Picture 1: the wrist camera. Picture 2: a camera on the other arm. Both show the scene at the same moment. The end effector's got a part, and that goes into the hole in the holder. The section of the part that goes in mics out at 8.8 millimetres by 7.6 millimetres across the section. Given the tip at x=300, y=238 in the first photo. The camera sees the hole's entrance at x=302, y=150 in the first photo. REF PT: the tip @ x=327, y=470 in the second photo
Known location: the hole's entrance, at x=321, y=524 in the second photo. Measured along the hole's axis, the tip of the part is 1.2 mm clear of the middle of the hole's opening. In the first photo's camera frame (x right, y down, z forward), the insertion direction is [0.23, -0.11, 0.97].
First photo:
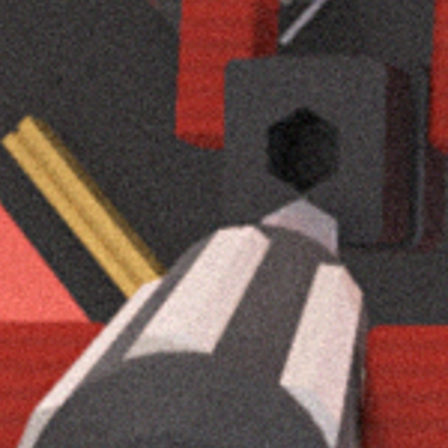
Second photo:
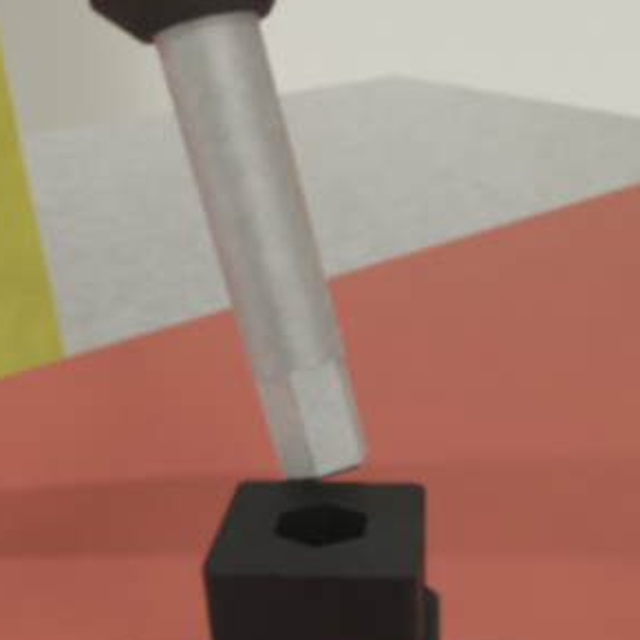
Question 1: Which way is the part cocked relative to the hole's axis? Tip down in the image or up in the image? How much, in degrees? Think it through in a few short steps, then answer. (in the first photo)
Tip at x=300, y=238
50 mm back along its center line: x=248, y=359
If it were straight, that would be at x=90, y=247
The difference has a component of 102.4 px down in the image
At about 13.53 px/mm, that's 102.4 / 13.53 = 7.6 mm
Its tail end leans asin(7.6 / 50) = 9° that way, so its tip points up in the image
=> up, 9°
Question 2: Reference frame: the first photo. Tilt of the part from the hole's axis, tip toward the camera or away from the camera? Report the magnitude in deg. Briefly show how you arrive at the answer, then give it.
Tip at x=300, y=238
50 mm back along its center line: x=248, y=359
If it were straight, that would be at x=90, y=247
The difference has a component of 150.8 px toward the camera
At about 12.68 px/mm, that's 150.8 / 12.68 = 11.9 mm
Its tail end leans asin(11.9 / 50) = 14° that way, so its tip points away from the camera
=> away, 14°
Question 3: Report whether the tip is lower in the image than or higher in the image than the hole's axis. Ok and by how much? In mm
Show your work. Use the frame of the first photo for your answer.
Tip at x=300, y=238, hole at x=302, y=150
Gap along the axis ≈ 1.2 mm
Pushed straight in, it lands at x=304, y=238
Its miss has a component of 88.6 px down in the image
Scale that way ≈ 9.47 px/mm
Offset = 88.6 / 9.47 = 9.4 mm
=> lower, 9.4 mm
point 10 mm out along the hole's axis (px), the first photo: x=271, y=145
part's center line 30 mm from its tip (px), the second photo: x=233, y=128
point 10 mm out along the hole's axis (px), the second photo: x=315, y=416
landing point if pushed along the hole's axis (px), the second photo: x=328, y=481
